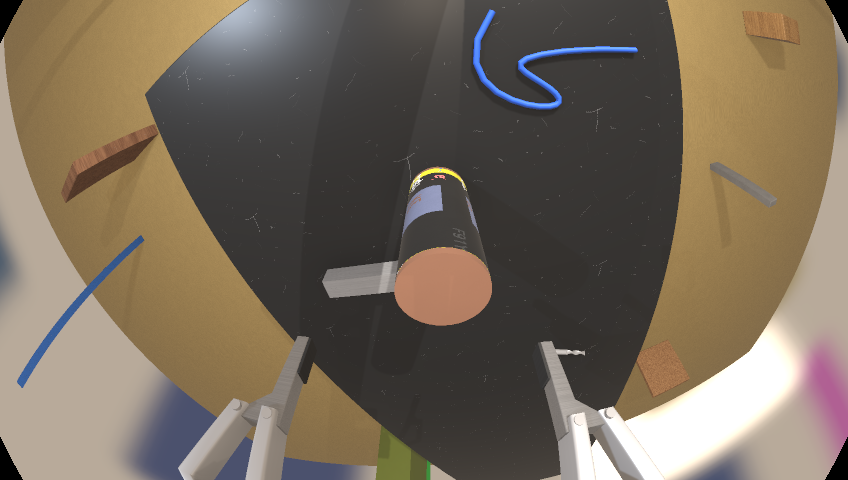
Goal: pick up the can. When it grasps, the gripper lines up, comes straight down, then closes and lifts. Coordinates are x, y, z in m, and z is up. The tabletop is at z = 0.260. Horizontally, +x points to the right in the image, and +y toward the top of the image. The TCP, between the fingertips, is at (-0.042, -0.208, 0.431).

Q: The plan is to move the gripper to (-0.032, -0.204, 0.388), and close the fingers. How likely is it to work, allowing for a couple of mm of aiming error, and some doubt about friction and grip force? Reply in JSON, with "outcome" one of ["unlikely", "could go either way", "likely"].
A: {"outcome": "likely"}

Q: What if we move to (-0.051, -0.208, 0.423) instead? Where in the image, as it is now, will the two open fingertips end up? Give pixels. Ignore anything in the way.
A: (301, 329) and (512, 336)

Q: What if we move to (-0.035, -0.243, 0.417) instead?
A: (346, 362) and (523, 364)
